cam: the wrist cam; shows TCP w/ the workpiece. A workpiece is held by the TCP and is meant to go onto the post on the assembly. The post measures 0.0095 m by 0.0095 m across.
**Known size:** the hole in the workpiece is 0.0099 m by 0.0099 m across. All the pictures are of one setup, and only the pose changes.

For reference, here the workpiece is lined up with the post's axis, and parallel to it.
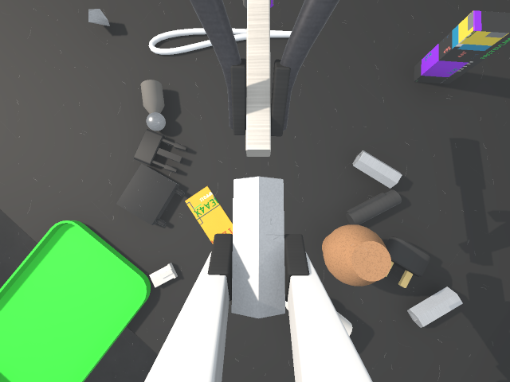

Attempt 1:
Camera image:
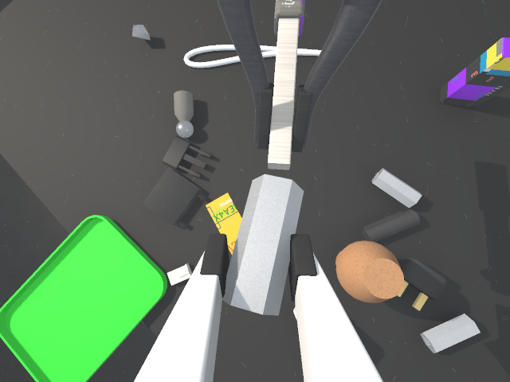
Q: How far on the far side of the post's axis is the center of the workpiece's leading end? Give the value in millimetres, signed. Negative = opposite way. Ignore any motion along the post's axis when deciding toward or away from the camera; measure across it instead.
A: -7
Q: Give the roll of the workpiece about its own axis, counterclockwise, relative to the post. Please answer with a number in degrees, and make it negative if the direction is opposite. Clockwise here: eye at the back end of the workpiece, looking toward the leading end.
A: -29
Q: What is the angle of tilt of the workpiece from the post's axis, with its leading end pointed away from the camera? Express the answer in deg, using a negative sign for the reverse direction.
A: 8
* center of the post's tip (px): (278, 166)
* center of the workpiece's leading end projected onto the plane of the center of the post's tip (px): (279, 162)

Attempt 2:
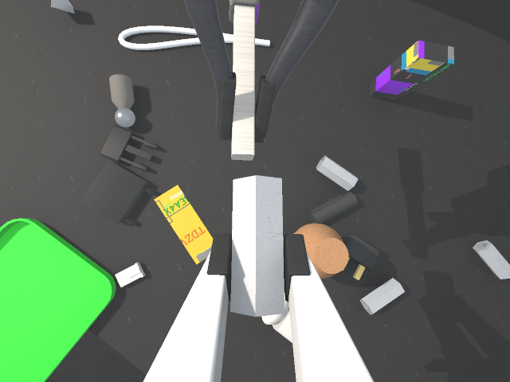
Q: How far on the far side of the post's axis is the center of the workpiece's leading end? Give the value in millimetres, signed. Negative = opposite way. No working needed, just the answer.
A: -10
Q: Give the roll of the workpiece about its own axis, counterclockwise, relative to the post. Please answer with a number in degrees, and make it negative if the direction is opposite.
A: 14
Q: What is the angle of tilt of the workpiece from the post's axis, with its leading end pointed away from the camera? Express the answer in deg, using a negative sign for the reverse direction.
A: 4
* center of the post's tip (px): (242, 157)
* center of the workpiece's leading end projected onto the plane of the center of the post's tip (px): (258, 150)

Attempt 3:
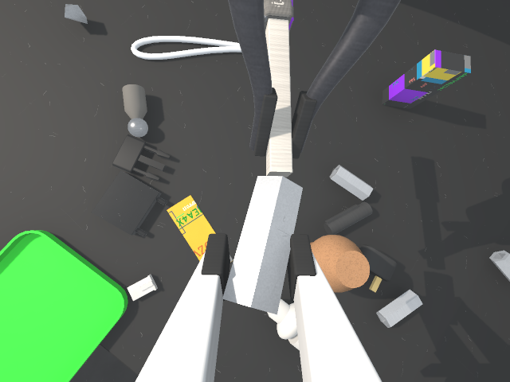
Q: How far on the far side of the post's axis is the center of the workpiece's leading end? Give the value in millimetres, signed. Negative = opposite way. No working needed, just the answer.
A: -1
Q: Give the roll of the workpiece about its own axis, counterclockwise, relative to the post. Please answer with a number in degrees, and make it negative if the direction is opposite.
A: 5
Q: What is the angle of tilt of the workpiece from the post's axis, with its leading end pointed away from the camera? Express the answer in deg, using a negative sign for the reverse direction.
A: 16
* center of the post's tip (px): (279, 174)
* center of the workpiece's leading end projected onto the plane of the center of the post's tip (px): (278, 173)

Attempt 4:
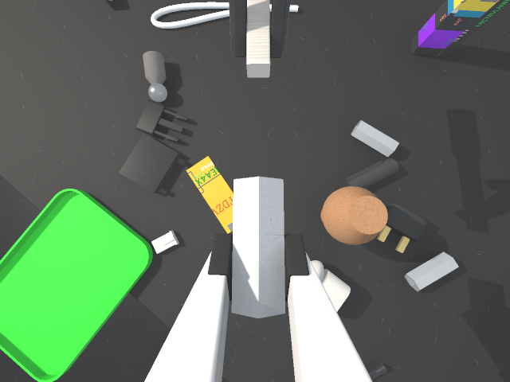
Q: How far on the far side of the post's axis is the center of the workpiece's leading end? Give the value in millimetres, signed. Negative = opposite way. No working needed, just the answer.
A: 0
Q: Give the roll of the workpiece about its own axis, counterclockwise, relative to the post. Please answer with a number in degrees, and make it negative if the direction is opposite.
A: 0
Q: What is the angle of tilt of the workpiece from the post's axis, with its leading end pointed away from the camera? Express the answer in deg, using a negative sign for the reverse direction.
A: 0
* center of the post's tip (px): (258, 70)
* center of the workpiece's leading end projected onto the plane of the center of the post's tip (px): (258, 70)

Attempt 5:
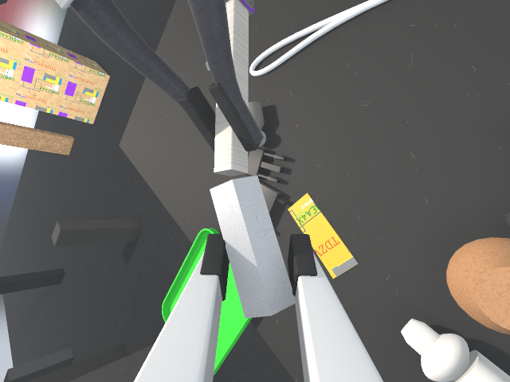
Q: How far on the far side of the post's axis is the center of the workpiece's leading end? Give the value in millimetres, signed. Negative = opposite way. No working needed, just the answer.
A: 2
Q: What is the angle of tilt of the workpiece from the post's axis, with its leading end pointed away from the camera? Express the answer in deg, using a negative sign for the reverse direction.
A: 2
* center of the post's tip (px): (230, 173)
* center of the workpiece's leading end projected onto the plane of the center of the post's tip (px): (234, 174)
